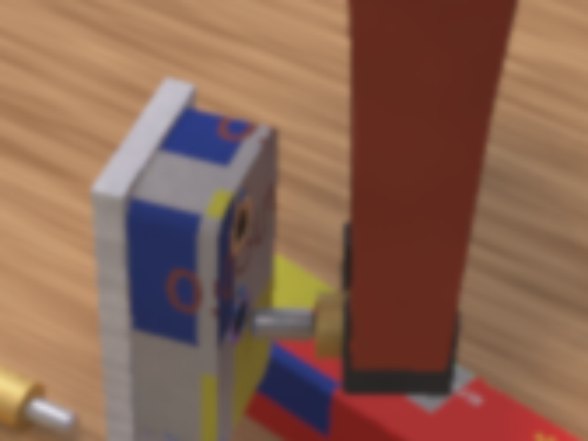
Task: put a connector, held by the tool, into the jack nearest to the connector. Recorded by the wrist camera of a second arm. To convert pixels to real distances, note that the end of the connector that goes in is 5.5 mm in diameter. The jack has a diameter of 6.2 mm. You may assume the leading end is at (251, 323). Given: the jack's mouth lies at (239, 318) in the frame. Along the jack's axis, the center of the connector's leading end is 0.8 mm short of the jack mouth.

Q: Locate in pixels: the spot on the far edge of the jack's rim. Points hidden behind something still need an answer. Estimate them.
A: (244, 319)
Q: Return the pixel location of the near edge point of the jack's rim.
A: (235, 317)
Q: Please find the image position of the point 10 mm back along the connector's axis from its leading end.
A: (309, 324)
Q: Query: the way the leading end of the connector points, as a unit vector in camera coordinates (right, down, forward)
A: [-1.00, -0.02, -0.01]
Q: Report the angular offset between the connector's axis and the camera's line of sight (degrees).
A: 89°
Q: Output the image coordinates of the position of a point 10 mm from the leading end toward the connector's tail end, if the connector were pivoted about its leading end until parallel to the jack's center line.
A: (306, 338)
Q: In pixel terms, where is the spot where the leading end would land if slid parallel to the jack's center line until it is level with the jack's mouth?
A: (247, 322)
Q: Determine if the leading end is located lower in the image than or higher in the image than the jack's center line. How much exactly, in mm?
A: Lower, 0.4 mm
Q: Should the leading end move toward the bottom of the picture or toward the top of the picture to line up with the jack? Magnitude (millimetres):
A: Up, 0.4 mm
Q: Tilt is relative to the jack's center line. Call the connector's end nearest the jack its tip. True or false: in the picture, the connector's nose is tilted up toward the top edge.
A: False
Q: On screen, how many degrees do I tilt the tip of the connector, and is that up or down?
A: 13°, up
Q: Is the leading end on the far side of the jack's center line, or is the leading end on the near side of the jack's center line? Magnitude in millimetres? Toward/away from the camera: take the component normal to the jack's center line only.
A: Hard to tell from this view: somewhere between 3.0 mm to the near side and 7.0 mm to the far side. I'd look again from closer, or from another side.
